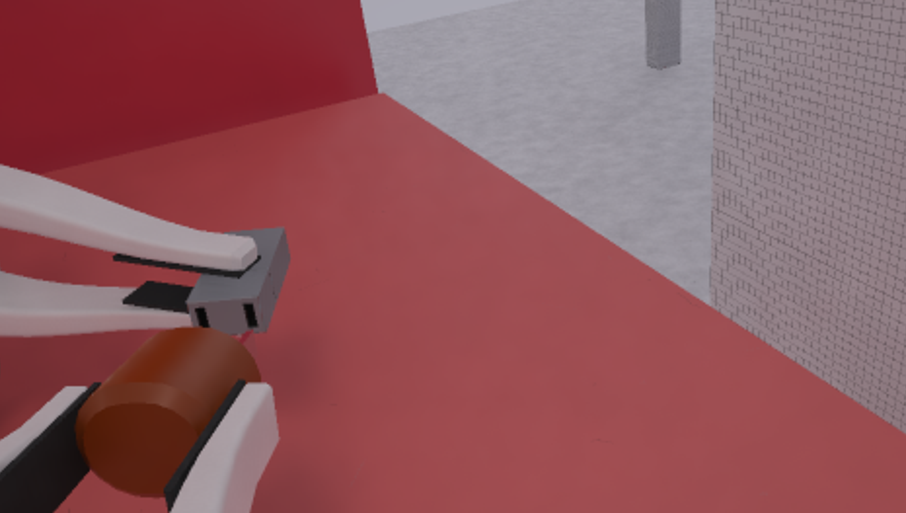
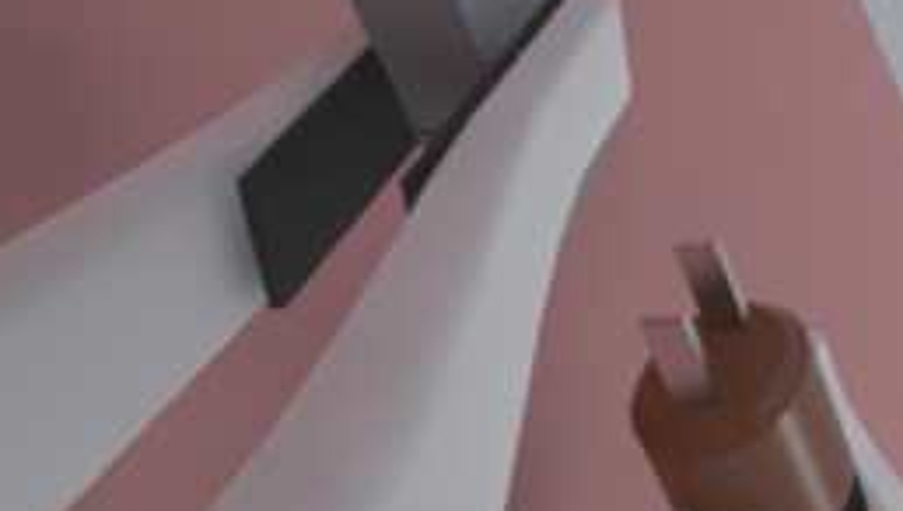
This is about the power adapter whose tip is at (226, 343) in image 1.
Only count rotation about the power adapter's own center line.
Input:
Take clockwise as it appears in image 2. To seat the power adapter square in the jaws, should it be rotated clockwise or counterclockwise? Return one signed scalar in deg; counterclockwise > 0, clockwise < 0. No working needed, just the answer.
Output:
3
